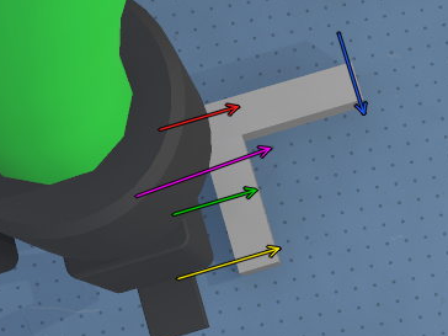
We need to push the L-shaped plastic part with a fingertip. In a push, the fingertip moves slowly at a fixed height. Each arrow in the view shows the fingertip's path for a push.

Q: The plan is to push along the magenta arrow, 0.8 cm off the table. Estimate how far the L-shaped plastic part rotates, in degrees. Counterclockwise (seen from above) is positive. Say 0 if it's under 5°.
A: 0

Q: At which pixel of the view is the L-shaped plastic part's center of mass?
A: (262, 150)

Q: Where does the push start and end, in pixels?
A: From (136, 196) to (269, 148)
